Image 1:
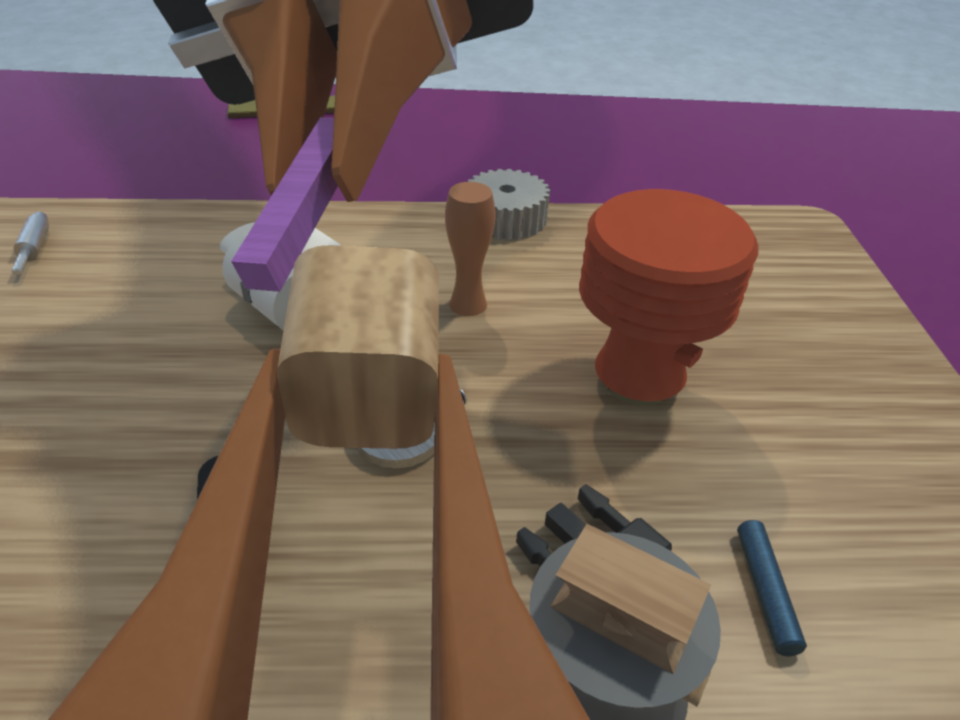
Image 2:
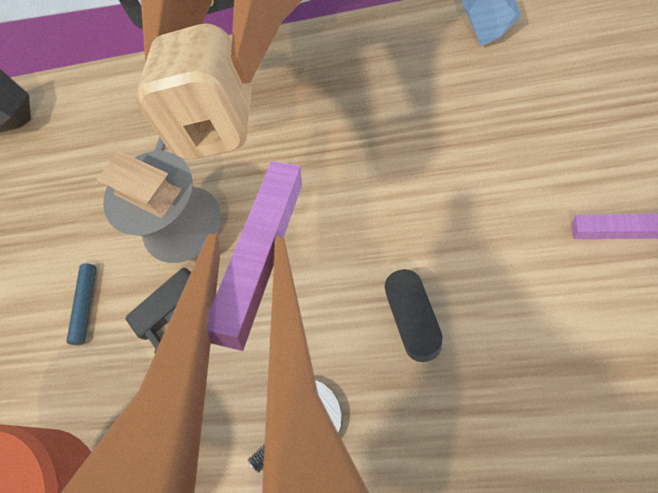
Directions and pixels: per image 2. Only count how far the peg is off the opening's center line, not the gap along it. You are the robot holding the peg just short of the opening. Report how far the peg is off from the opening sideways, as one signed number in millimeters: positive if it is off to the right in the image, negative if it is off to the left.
+25 mm
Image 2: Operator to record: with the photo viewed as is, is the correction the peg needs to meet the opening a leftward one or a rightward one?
Leftward
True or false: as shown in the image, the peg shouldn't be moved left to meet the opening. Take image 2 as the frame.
False
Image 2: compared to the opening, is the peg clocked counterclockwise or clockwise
clockwise
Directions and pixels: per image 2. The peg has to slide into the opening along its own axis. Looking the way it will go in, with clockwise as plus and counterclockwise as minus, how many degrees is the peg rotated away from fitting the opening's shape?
+14°
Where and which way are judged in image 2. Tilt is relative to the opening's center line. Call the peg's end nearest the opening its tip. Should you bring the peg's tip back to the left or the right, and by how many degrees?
The left, 14°
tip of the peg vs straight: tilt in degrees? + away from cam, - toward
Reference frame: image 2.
-6°
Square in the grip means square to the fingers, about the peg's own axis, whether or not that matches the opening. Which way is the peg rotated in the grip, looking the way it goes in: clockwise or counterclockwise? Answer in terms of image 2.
counterclockwise
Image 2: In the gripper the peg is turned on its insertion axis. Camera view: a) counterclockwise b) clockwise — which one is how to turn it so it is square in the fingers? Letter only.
b
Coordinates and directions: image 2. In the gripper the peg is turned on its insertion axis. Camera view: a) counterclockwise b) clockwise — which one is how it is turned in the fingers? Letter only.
a
